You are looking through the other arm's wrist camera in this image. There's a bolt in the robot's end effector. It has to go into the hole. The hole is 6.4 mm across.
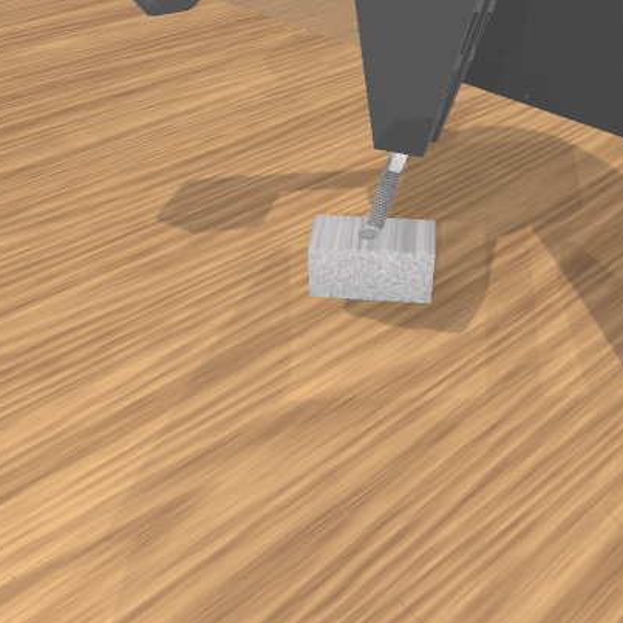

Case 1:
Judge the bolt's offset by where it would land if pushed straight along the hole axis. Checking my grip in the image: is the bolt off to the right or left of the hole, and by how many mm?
Right, 1.9 mm
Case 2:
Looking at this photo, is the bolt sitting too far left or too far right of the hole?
It's sitting too far right.
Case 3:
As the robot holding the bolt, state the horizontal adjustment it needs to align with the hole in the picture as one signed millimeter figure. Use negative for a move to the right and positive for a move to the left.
+1.9 mm
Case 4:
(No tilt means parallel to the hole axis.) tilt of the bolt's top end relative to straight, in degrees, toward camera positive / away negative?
-13.3°
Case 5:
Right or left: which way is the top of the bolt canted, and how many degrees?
Right, 16.5 degrees
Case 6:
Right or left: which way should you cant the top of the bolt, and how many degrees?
Left, 16.5 degrees
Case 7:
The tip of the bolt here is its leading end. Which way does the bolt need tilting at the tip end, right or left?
Right
